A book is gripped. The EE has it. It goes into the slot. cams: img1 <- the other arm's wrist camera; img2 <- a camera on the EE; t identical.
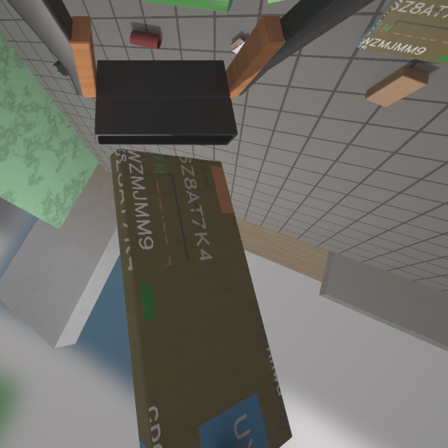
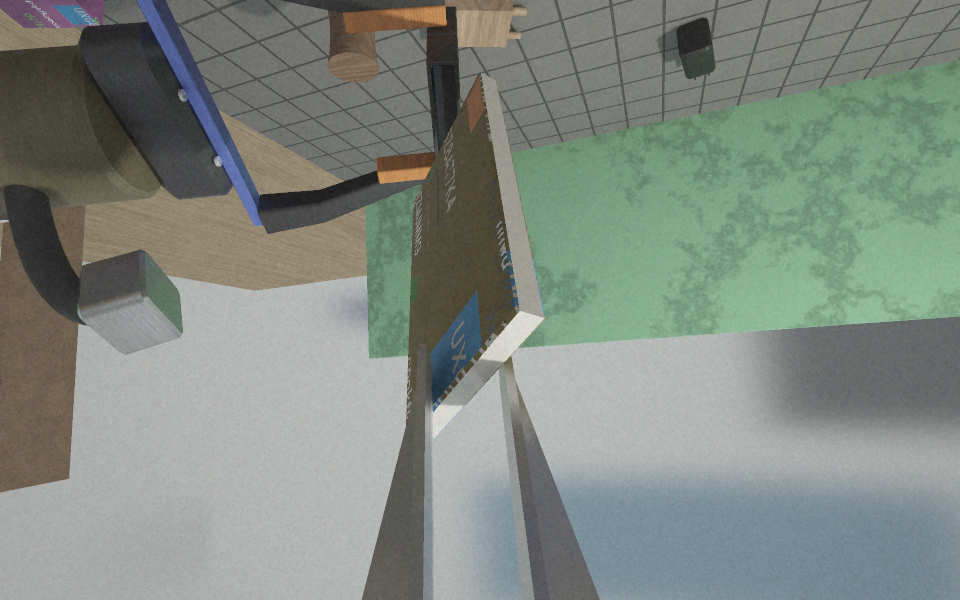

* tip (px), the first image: (171, 158)
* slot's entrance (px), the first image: (164, 140)
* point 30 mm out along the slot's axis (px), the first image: (168, 197)
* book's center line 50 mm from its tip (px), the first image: (191, 263)
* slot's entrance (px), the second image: (447, 140)
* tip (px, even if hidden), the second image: (451, 147)
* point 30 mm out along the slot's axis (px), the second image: (448, 186)
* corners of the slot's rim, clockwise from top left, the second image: (430, 66), (454, 65), (461, 197), (442, 198)
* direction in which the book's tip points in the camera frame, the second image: [-0.07, -0.74, 0.67]
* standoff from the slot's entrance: 9 mm
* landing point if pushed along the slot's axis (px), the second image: (451, 134)
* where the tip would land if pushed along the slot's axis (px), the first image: (169, 141)
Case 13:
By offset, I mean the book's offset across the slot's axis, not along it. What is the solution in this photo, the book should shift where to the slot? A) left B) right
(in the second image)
A
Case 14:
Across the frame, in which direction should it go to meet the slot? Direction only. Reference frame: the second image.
left
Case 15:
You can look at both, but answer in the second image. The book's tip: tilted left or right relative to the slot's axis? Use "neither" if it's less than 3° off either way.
neither
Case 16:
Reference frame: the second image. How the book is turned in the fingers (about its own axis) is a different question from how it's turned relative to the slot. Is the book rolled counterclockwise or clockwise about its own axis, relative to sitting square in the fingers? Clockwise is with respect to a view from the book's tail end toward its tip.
clockwise
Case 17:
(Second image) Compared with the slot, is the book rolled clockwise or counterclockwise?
clockwise
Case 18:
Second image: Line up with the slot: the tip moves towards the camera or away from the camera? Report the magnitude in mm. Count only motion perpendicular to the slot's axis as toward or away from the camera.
away, 3 mm
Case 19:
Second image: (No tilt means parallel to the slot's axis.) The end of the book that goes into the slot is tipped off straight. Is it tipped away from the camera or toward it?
away
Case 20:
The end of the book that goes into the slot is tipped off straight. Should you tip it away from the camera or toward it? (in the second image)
toward
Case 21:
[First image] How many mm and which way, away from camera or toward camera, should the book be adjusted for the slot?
2 mm toward the camera.
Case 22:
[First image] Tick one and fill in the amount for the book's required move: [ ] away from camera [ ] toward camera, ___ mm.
Toward camera, 2 mm
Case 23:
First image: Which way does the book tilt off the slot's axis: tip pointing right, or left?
left
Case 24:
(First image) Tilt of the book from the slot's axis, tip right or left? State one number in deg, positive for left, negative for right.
5
